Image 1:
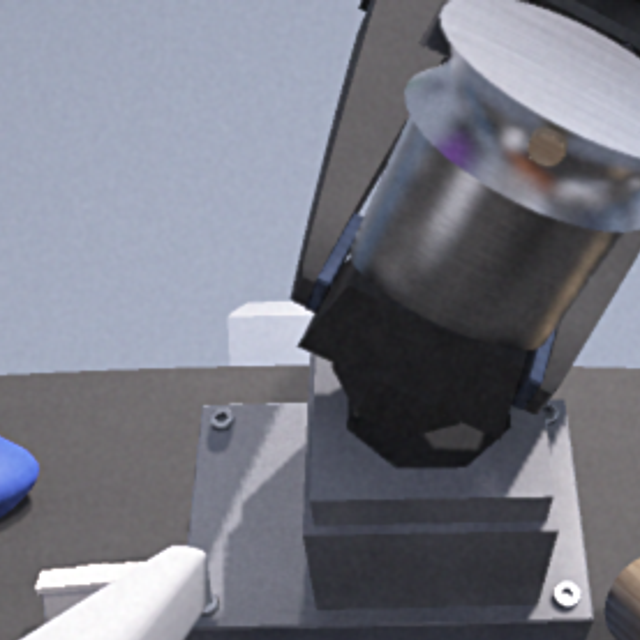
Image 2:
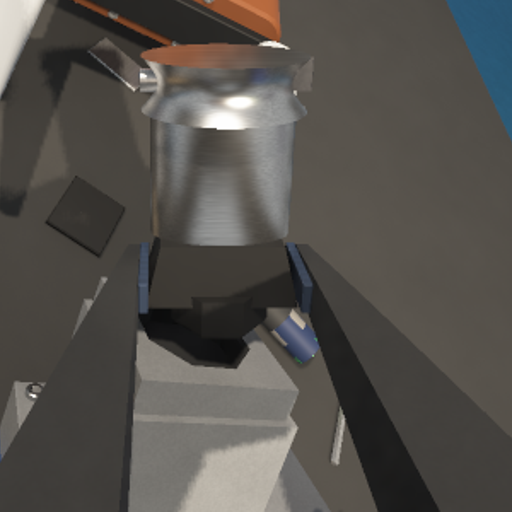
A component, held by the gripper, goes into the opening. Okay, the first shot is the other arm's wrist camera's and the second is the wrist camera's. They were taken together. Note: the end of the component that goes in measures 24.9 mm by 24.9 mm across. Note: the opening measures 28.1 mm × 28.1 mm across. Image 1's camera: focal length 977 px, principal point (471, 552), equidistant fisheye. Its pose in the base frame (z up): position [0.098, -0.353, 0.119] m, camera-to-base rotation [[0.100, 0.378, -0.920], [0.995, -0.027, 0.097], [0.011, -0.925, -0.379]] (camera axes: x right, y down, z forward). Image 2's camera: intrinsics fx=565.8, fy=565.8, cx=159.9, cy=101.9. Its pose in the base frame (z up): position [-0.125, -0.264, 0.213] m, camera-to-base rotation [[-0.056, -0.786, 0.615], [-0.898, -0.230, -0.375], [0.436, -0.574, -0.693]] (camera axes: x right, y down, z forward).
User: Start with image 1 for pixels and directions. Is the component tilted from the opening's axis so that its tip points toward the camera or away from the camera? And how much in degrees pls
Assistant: Toward, 1 deg
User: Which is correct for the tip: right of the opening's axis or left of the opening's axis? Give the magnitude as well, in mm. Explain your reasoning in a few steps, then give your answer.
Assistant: Tip at (400, 379), opening at (428, 401)
Gap along the axis ≈ 6.8 mm
Pushed straight in, it lands at (400, 402)
Its miss has a component of 27.4 px left
Scale that way ≈ 5.38 px/mm
Offset = 27.4 / 5.38 = 5.1 mm
Final answer: Left, 5.1 mm
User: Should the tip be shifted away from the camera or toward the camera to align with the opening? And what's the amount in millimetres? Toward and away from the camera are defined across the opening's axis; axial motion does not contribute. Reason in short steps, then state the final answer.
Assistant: Image 1: tip at (400, 379), opening at (428, 401)
Image 2: tip at (217, 309), opening at (192, 329)
Let g be the gap along the axis, d the offset away from image 1's camera, and s the offset to the right in image 1
s ≈ -5.1 mm
In image 1 it looks 3.8 mm out along the axis: 0.61 g + 0.79 d + 0.02 s = 3.8
In image 2 it looks 7.3 mm out along the axis: 0.88 g - 0.41 d - 0.24 s = 7.3
Solving: g = 6.8 mm, d = -0.3 mm
Final answer: Away, 0.3 mm
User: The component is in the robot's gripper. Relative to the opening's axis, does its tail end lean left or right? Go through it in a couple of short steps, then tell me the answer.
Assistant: Tip at (400, 379)
50 mm back along its center line: (517, 176)
If it were straight, that would be at (403, 162)
The difference has a component of 115.8 px right
At about 7.01 px/mm, that's 115.8 / 7.01 = 16.5 mm
Its tail end leans asin(16.5 / 50) = 19° that way, so its tip points left
Final answer: Right
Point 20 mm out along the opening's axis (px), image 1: (431, 330)
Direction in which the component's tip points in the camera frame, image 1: [-0.39, 0.47, 0.79]
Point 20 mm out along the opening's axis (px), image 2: (216, 262)
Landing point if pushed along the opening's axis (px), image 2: (208, 331)
